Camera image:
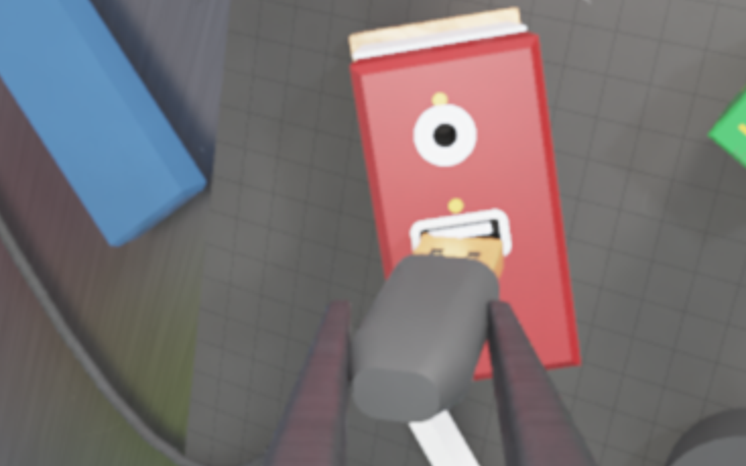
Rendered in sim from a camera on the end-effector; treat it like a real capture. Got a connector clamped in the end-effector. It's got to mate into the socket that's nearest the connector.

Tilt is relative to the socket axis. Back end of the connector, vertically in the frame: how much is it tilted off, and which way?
10.9°, down
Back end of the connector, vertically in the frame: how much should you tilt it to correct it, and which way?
10.9°, up
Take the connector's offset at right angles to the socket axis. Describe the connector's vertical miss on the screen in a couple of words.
Too far up
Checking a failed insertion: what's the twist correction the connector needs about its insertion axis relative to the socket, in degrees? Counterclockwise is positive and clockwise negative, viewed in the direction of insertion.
9.6°
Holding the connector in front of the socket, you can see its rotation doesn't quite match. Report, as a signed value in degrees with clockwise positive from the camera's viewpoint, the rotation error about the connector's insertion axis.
+9.6 degrees
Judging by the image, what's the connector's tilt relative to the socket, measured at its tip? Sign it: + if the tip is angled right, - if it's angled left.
13.5°
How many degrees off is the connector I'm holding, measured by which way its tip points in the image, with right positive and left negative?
13.5°
